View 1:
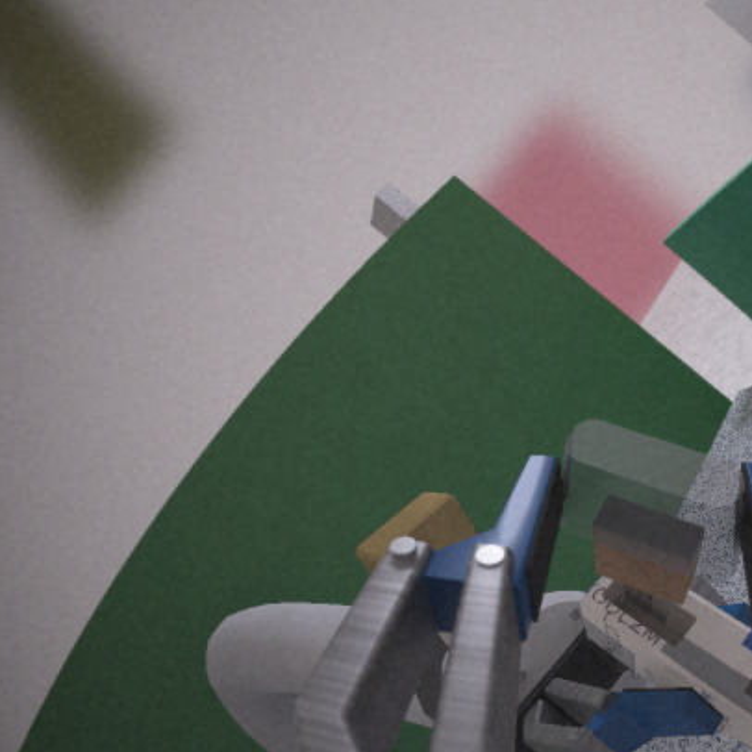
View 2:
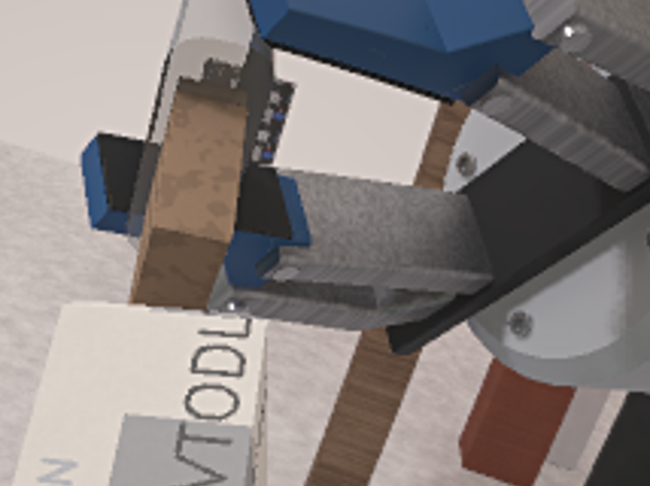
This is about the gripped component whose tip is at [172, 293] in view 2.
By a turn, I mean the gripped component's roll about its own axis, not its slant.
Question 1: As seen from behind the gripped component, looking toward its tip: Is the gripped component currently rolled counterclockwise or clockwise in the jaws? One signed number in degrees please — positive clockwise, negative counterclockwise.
20.2
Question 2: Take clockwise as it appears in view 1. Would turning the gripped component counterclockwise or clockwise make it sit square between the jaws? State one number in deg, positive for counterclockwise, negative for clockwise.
20.2
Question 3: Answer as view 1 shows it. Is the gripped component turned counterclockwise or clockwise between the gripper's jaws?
clockwise
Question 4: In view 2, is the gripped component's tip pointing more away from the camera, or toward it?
toward
